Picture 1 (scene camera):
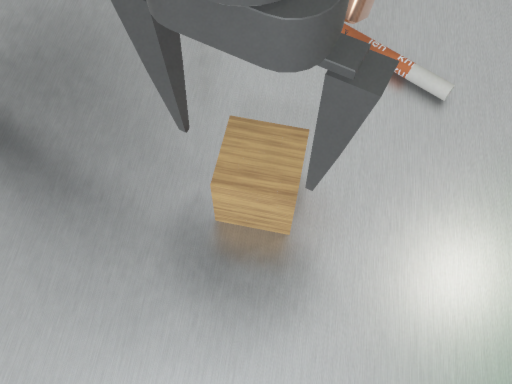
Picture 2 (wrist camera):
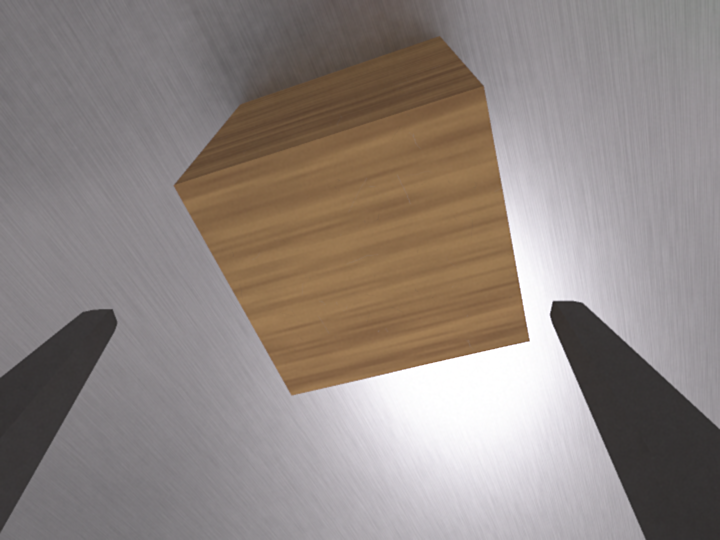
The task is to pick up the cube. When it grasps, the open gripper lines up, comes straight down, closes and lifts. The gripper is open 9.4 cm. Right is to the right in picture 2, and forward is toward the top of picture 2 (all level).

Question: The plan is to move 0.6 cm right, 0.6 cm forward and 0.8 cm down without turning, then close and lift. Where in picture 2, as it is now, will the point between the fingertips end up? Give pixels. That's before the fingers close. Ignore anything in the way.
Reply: [358, 267]

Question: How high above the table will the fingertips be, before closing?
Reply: 5.5 cm

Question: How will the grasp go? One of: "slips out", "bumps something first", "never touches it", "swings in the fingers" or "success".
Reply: success

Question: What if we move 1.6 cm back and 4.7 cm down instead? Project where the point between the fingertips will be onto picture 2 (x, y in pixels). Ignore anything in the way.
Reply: [341, 261]

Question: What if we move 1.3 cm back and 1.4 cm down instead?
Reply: [335, 319]

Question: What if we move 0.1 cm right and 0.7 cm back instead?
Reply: [335, 337]

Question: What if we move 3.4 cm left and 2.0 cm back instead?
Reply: [190, 378]

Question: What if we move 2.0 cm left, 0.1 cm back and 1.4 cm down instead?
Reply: [249, 280]

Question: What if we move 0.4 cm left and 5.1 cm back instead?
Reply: [322, 462]
